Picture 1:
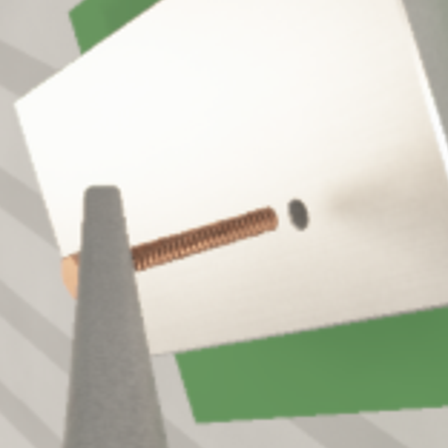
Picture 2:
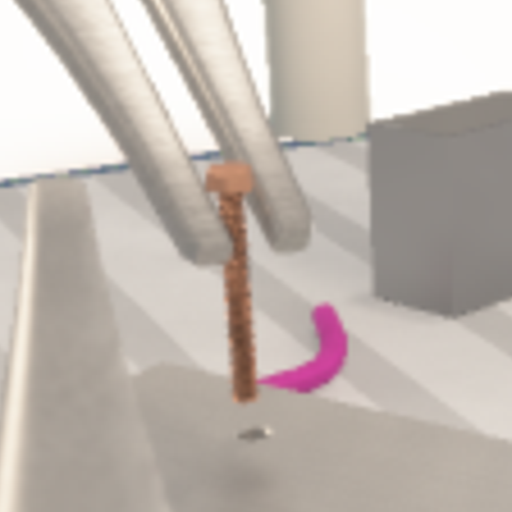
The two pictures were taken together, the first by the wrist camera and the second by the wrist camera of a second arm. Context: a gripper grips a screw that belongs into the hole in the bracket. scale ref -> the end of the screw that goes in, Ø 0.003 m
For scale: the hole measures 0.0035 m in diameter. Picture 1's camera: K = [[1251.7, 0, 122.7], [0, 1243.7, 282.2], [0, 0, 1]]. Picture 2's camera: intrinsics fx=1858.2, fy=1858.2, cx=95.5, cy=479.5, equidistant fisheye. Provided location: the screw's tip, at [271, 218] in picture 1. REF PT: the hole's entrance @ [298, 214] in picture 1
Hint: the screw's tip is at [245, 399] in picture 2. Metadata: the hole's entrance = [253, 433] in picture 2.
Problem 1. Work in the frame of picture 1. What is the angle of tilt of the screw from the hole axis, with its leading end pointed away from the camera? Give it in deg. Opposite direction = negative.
+1
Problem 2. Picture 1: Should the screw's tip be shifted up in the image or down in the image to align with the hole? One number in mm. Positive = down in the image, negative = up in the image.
0
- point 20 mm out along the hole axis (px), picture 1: [150, 259]
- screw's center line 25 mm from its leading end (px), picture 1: [79, 275]
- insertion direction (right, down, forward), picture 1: [0.84, -0.26, 0.47]
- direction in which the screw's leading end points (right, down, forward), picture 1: [0.83, -0.26, 0.49]
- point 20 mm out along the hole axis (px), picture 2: [243, 257]
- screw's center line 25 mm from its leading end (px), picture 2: [229, 175]
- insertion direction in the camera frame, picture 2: [0.08, 0.92, 0.38]
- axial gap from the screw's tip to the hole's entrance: 4 mm
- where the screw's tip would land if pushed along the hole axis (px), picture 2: [247, 433]
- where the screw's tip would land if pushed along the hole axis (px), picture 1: [299, 209]
